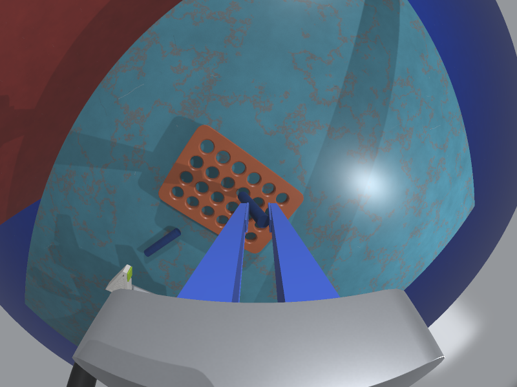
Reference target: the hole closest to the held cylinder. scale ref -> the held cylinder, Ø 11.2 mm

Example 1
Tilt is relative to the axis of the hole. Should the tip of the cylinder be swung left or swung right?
It should be swung right.
